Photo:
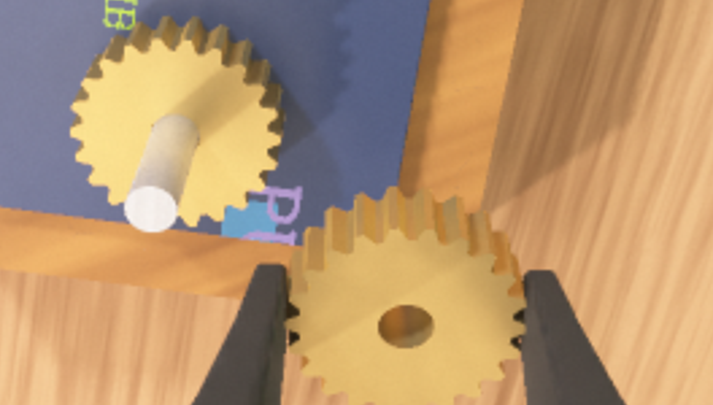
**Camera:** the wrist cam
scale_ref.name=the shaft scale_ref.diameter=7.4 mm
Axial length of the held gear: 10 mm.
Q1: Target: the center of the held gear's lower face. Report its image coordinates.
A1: (403, 282)

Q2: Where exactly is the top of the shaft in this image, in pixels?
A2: (150, 209)

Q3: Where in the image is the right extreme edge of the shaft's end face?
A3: (176, 213)

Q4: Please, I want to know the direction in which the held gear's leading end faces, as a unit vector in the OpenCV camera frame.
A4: [-0.01, -0.51, 0.86]

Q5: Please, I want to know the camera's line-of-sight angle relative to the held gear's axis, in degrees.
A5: 39

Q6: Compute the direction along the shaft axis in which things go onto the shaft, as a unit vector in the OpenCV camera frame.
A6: [0.02, -0.43, 0.90]

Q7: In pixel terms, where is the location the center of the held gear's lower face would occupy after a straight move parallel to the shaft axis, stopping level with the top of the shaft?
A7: (403, 275)

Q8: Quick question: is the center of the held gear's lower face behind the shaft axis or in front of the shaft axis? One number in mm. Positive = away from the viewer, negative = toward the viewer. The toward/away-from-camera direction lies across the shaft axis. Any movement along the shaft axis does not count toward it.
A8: 5.0

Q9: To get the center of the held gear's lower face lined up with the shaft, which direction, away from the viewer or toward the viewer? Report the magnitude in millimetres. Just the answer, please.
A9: 5.0 mm toward

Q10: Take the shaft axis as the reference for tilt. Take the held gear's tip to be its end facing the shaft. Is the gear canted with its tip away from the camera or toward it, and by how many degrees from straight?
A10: Tip toward the camera, 5°

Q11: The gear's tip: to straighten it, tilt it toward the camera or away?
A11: Away, by 5°.

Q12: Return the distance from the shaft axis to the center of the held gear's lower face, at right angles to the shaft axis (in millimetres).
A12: 37.0
